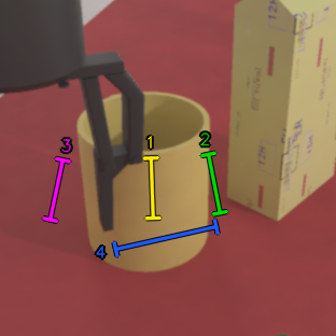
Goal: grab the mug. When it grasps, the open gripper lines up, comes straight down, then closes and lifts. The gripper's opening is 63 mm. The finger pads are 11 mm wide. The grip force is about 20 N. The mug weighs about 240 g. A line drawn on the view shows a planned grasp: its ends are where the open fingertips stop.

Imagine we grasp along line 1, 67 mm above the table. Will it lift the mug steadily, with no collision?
Yes
